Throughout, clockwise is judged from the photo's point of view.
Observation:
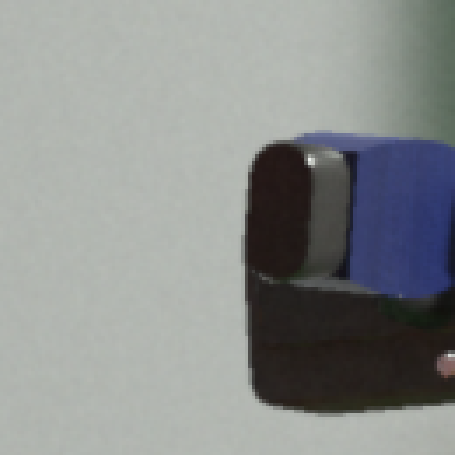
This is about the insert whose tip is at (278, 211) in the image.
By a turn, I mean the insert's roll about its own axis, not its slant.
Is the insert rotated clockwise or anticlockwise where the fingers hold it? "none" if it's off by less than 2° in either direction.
Clockwise
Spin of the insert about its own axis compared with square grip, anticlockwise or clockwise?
Clockwise
